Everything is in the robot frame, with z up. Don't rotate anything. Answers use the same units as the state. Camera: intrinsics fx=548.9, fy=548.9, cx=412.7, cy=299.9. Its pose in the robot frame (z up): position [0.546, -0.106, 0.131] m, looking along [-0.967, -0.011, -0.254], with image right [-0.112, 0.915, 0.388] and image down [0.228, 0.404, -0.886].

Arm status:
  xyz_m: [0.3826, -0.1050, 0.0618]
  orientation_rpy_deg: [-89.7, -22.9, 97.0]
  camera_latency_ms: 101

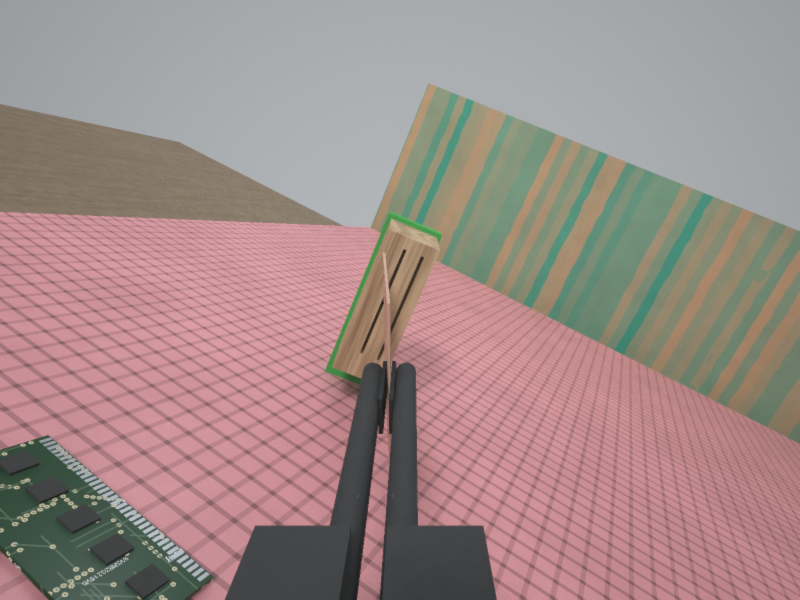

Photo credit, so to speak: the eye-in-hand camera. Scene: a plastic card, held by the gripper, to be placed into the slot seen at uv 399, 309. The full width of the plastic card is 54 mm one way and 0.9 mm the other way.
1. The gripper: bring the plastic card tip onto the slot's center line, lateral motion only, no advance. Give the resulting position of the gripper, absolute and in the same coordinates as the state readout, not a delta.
[0.3818, -0.0984, 0.0624]

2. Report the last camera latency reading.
101 ms
